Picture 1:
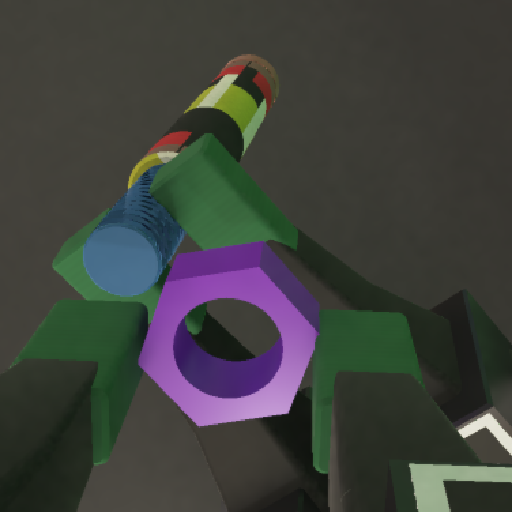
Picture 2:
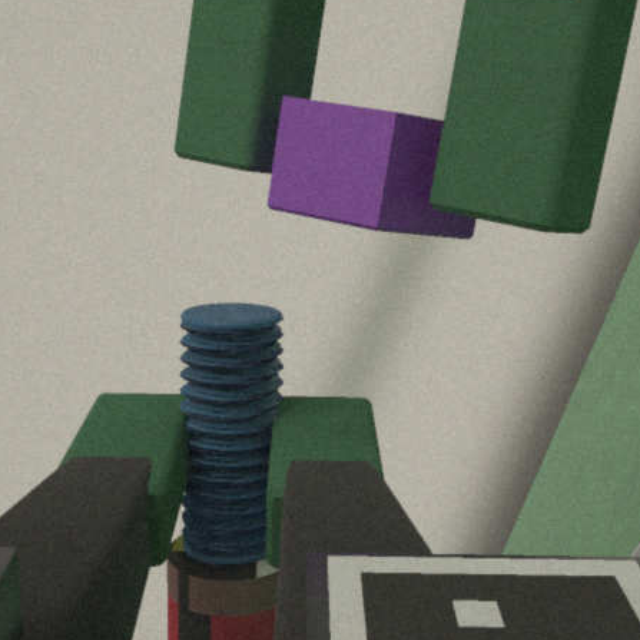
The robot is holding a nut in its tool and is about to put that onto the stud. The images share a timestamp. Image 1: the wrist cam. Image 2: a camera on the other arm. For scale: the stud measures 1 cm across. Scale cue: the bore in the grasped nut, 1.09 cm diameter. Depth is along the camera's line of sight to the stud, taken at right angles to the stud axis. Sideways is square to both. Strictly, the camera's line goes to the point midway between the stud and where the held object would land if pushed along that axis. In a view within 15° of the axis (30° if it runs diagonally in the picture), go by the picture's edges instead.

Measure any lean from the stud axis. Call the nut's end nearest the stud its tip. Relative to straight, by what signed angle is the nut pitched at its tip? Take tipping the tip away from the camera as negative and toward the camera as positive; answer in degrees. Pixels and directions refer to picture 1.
-7°

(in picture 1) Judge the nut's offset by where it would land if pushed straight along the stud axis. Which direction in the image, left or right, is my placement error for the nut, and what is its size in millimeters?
Right, 14.3 mm

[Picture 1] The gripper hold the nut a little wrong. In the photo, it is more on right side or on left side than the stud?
Right side

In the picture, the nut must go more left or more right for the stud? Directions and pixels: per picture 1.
More left

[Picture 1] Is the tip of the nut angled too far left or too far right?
Too far left

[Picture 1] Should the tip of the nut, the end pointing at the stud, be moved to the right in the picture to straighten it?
Yes
